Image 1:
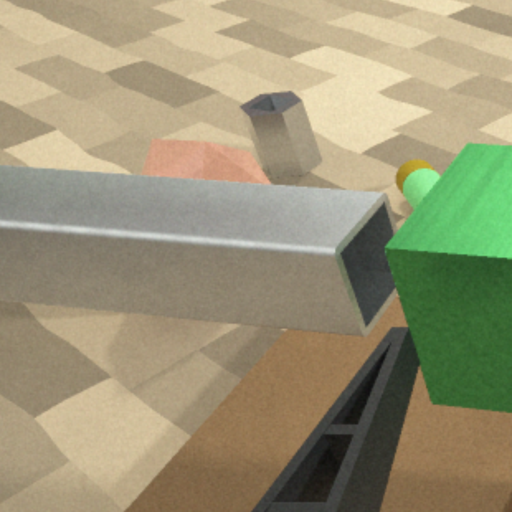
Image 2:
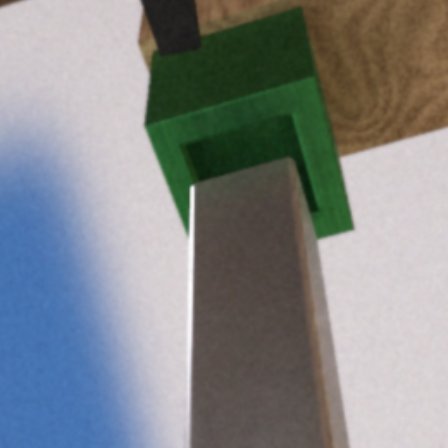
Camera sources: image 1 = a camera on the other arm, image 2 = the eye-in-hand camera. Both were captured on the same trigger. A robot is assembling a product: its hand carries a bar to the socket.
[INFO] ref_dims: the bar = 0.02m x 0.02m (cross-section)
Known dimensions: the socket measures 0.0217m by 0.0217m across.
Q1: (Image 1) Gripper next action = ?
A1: It's lined up and straight, so guide it straight in.
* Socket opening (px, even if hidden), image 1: (448, 271)
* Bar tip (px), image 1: (375, 264)
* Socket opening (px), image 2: (254, 181)
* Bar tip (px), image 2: (256, 216)
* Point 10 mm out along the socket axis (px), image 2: (256, 205)
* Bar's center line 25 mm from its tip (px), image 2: (261, 289)
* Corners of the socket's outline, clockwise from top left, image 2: (185, 147), (292, 116), (319, 213), (219, 240)
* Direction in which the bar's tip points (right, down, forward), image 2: [-0.06, -0.68, 0.73]
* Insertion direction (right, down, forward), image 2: [-0.06, -0.68, 0.73]
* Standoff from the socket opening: 14.2 mm
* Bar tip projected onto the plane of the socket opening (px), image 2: (253, 181)
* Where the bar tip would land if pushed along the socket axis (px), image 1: (447, 270)
